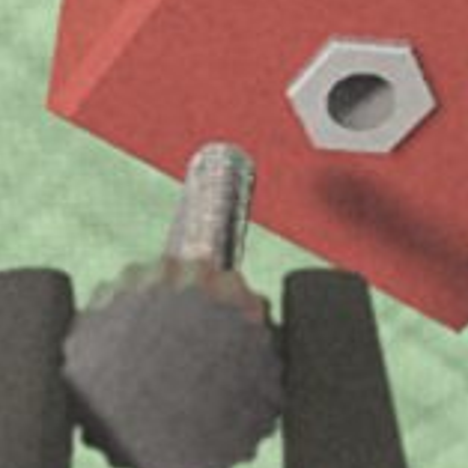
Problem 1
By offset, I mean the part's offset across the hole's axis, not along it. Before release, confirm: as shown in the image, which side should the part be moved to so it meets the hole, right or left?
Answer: Right
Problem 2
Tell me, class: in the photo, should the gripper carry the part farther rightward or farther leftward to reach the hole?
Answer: It should carry it farther rightward.
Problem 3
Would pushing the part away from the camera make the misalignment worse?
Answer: No
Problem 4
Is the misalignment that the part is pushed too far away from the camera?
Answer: No
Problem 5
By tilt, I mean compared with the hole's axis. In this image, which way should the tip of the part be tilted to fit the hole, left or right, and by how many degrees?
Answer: Left, 3 degrees
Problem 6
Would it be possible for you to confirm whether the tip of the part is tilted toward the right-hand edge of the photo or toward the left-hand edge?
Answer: It is tilted toward the right-hand edge.
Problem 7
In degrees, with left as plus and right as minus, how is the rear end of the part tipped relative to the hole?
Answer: +3°
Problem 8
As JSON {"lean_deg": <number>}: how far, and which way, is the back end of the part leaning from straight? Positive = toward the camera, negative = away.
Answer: {"lean_deg": 21}
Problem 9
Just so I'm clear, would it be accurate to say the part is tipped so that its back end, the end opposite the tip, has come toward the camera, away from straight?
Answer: Yes
